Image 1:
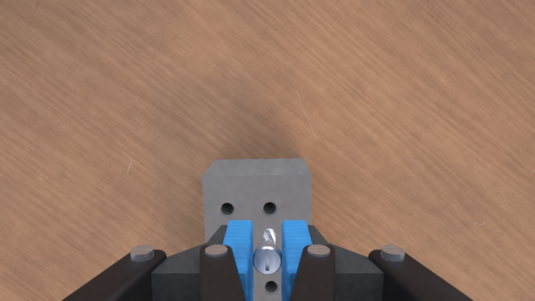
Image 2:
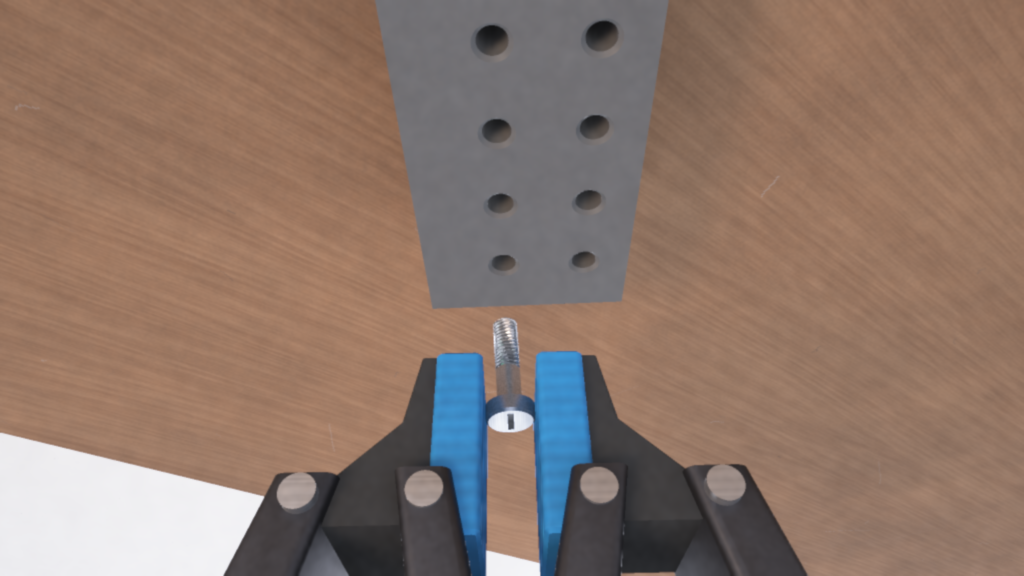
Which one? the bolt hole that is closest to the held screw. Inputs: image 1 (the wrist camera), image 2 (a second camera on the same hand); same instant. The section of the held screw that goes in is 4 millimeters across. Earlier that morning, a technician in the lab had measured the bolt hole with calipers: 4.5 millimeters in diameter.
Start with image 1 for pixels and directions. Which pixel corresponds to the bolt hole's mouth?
(269, 208)
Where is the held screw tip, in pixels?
(269, 234)
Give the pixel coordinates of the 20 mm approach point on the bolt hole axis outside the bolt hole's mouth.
(269, 231)
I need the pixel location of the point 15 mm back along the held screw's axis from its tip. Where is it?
(267, 256)
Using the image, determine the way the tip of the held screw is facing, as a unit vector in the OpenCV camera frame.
[0.04, -0.14, 0.99]
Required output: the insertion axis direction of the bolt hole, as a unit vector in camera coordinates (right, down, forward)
[0.01, -0.17, 0.99]
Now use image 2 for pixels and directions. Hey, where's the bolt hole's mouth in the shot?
(503, 265)
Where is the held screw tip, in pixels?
(504, 324)
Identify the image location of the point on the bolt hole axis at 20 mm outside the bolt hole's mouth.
(506, 354)
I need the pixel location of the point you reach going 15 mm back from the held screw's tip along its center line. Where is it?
(509, 403)
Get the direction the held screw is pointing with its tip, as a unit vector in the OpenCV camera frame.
[-0.06, -0.78, 0.62]
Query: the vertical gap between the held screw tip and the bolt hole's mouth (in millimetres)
15.7 mm
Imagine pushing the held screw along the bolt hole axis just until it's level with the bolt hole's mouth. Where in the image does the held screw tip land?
(502, 255)
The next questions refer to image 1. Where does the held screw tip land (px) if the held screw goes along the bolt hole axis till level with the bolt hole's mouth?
(269, 216)
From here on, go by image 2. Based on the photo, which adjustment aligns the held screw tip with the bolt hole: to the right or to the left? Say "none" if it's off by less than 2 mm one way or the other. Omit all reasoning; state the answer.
none
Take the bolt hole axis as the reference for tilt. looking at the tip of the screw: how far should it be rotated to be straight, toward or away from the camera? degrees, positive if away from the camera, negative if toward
+2°
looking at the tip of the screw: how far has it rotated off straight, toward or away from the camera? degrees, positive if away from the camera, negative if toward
-2°
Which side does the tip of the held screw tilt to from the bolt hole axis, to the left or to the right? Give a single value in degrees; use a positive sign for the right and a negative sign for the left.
-2
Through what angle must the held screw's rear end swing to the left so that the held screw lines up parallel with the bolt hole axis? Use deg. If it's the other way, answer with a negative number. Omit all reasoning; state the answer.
2
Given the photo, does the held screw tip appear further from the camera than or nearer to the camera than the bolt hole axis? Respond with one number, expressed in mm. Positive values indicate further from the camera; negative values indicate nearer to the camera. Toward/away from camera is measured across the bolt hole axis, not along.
-2.8
